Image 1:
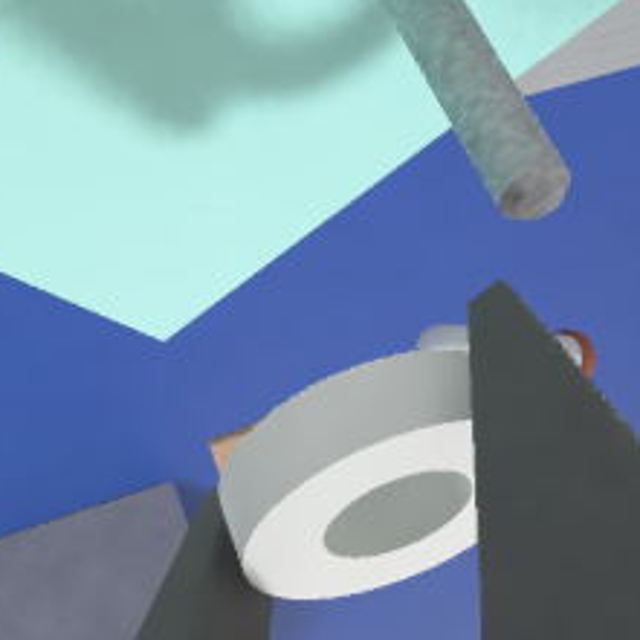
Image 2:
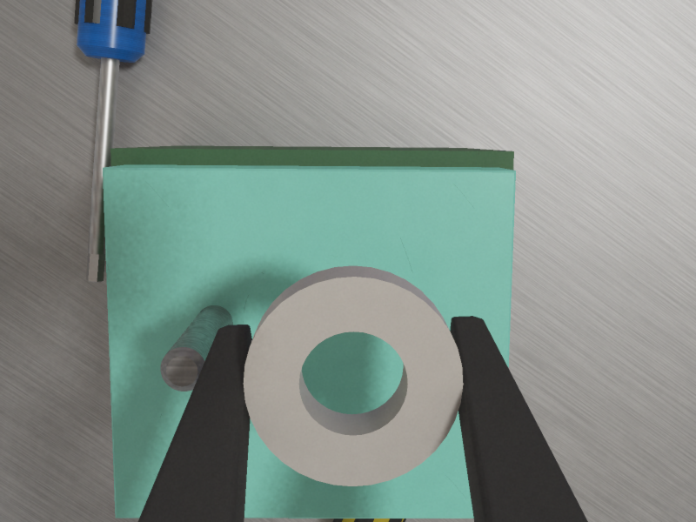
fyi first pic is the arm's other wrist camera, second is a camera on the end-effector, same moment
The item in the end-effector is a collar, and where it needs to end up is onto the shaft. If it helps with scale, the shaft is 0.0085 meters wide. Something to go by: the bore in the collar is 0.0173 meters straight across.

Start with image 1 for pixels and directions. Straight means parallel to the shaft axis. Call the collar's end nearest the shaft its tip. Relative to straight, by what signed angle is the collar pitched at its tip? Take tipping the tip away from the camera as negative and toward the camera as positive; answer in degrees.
-2°
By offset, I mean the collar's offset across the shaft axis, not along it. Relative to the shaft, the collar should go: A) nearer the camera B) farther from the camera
A
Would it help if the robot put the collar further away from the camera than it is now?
No
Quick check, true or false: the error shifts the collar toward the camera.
False
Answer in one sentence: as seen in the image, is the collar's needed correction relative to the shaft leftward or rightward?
Its needed correction is rightward.
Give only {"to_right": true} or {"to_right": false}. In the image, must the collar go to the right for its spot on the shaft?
{"to_right": true}
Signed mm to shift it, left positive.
-28.6 mm
